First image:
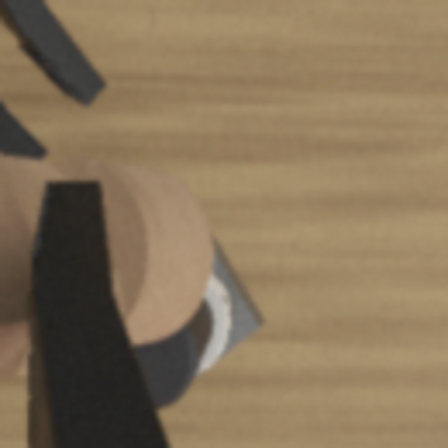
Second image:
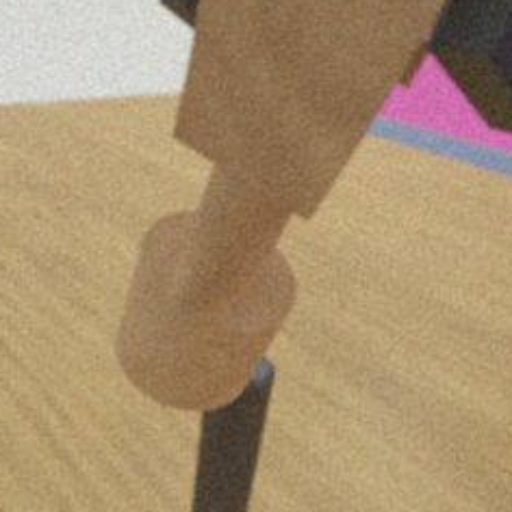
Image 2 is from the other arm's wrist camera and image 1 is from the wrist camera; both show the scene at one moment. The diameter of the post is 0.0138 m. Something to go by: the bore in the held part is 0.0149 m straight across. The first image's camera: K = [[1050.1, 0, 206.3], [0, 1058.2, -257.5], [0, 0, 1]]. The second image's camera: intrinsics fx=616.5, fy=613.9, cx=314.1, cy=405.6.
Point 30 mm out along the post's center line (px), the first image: (131, 384)
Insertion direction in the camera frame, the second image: [-0.20, 0.77, 0.60]
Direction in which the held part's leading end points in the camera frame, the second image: [-0.41, 0.52, 0.75]
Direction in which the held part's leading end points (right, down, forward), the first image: [0.40, 0.39, 0.83]

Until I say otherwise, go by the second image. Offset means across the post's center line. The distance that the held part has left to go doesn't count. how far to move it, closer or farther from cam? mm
farther, 10 mm

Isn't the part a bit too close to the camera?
Yes
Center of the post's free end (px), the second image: (242, 362)

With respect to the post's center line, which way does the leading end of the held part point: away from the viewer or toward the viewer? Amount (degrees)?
16.8° away
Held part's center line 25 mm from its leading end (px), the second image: (228, 255)
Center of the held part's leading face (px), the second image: (185, 354)
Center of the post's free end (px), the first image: (152, 358)
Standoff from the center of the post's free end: 7 mm
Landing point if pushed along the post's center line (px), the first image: (146, 251)
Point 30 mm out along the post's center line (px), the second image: (265, 219)
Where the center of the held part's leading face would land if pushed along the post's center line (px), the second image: (182, 386)
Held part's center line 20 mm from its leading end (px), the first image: (76, 253)
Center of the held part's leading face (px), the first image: (141, 251)
